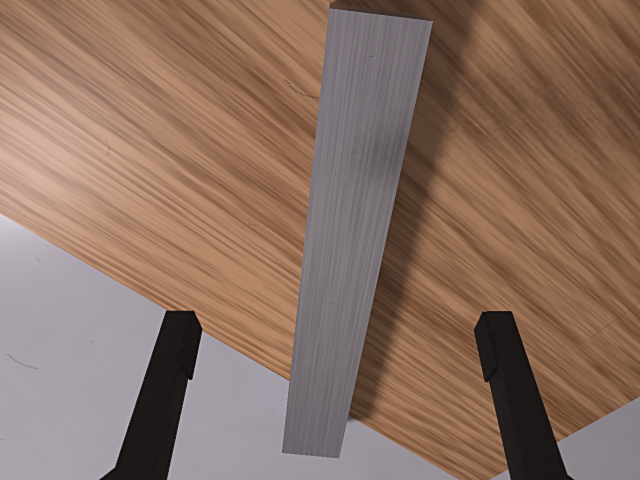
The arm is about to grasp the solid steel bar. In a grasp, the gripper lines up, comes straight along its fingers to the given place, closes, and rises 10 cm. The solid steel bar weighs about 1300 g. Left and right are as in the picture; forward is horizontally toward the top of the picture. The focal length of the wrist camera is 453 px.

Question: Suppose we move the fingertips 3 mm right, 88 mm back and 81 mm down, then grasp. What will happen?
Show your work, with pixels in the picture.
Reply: Open fingertips: [267, 346] and [411, 347]
Their height above the table: 6 mm
Way in: clear.
The fingers overlap it by 20 mm from their tips.
Width at the pads: 33 mm
Once gripped, the pads press on it about 5° from head-on.
Weight: about 1300 g
Center of mass: [335, 283]
That's more twist than the pads can resist.
Answer: It swings in the fingers, since they grip too far from its center of mass.

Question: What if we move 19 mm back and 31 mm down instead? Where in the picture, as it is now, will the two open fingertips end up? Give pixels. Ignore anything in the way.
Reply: [228, 302] and [444, 302]

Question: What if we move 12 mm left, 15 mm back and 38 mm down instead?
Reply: [197, 280] and [406, 280]

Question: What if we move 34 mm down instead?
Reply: [225, 252] and [449, 252]

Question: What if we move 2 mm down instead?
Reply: [200, 315] and [475, 316]
